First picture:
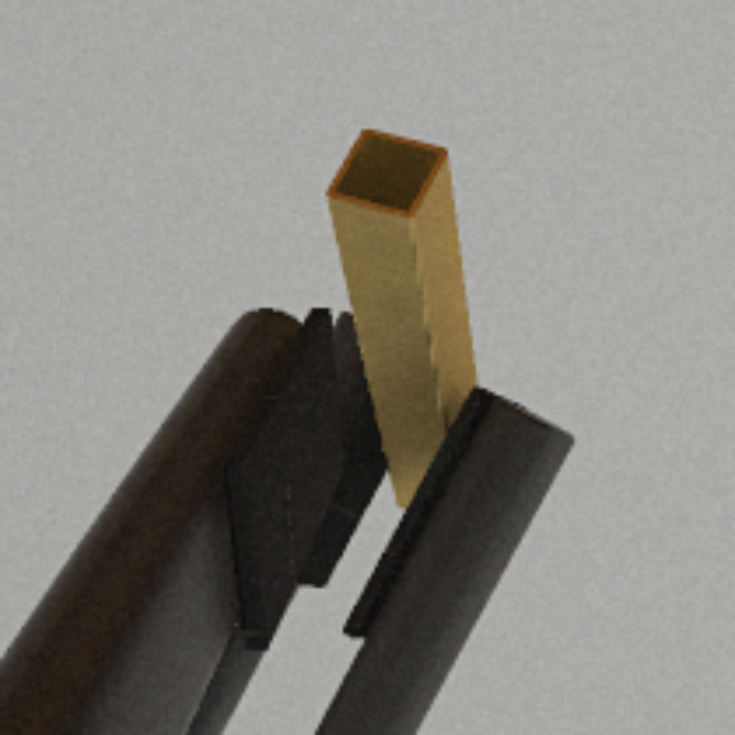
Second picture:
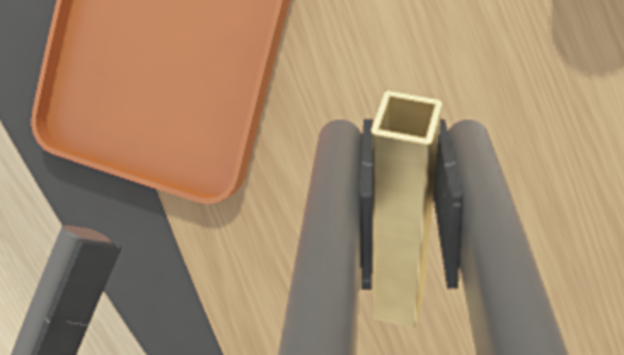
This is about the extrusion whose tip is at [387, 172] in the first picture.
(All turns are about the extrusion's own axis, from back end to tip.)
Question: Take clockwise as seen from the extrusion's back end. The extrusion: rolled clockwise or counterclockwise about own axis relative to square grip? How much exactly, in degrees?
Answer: clockwise, 14°
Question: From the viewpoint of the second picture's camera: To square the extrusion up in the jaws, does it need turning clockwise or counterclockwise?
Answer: counterclockwise
